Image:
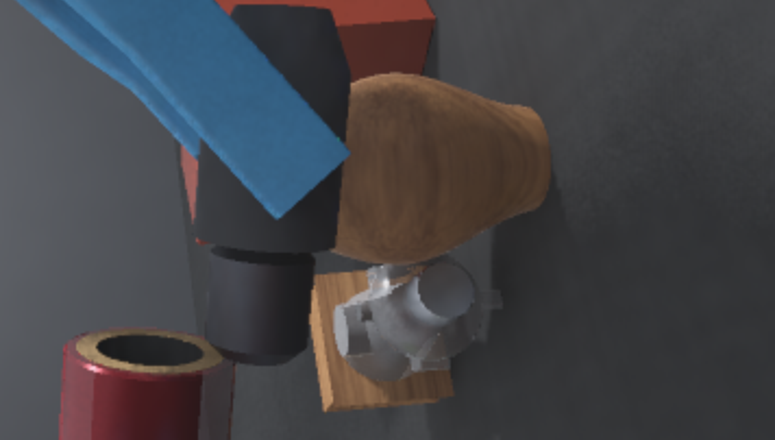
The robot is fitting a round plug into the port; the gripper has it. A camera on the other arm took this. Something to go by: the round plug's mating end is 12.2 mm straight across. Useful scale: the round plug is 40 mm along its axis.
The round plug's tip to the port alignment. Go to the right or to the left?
left
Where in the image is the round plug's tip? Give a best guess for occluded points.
(254, 354)
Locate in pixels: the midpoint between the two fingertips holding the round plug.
(297, 191)
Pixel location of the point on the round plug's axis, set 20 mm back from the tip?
(267, 188)
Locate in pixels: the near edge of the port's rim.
(145, 366)
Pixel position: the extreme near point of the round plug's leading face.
(255, 365)
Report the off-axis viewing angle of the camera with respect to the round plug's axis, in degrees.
73.6 degrees
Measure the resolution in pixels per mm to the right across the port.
8.4
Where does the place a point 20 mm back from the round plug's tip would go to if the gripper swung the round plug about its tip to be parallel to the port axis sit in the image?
(267, 188)
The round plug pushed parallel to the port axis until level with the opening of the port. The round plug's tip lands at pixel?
(254, 356)
